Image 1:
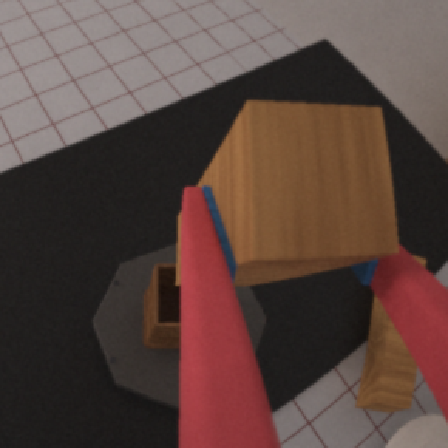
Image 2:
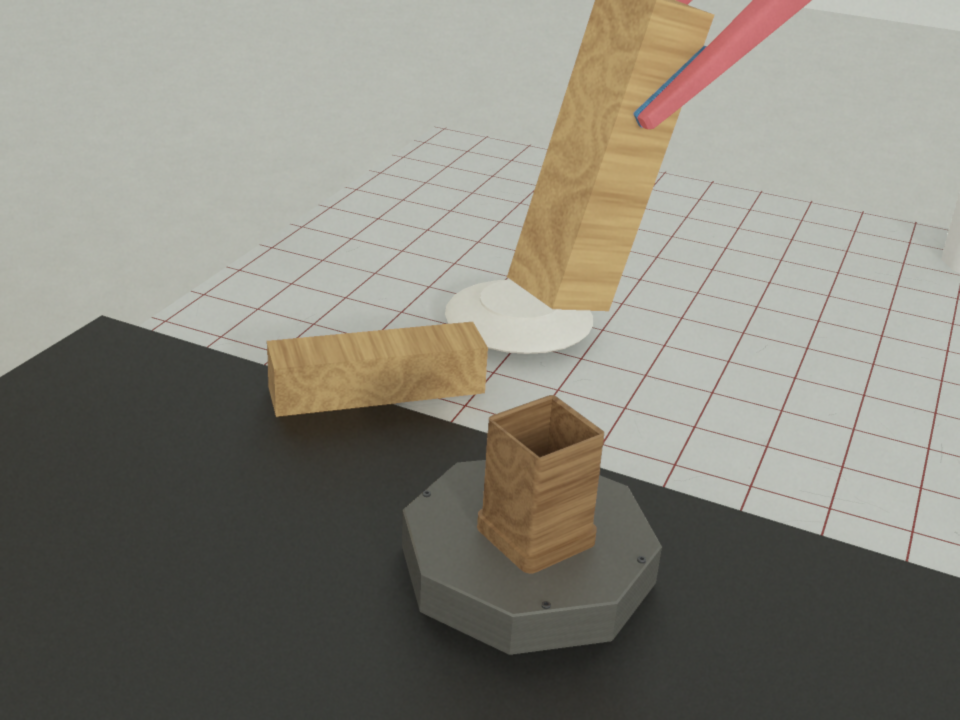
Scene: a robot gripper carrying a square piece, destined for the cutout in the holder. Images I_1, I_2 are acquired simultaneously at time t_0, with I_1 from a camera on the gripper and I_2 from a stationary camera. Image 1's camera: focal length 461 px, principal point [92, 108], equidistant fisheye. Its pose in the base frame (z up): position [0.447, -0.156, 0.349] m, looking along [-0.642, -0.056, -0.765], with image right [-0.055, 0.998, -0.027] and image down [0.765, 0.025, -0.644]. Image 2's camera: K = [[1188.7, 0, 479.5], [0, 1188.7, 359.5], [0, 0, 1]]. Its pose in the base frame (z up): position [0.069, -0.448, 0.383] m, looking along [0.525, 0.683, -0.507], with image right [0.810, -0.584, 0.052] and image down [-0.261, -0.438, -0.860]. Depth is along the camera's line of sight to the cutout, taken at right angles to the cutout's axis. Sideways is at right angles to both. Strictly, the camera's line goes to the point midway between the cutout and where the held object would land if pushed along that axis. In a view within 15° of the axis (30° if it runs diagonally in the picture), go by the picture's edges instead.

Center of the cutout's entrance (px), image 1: [187, 293]
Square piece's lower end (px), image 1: [211, 251]
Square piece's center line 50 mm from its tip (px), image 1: [238, 235]
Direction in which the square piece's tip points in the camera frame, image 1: [0.06, 0.41, 0.91]
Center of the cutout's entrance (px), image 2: [546, 425]
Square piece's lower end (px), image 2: [557, 294]
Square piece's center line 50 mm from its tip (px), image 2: [595, 182]
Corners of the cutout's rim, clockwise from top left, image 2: [492, 418], [552, 397], [600, 432], [540, 455]
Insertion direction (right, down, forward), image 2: [-0.05, 0.86, 0.51]
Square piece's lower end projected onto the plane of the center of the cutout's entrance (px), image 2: [545, 424]
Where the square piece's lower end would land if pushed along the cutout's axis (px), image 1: [189, 294]

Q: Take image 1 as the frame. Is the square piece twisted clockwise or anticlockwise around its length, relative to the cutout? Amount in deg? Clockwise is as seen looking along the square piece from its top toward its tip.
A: Clockwise, 2°

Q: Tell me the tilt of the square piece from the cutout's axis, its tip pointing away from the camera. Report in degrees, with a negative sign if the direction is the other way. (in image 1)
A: +15

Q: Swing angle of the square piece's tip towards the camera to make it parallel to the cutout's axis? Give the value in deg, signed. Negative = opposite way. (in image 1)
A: +15

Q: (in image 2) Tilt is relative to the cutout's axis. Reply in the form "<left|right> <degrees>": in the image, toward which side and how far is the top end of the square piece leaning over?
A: right 13

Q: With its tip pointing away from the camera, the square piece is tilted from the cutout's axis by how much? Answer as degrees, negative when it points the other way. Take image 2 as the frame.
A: -10

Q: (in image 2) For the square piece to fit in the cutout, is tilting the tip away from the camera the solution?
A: Yes
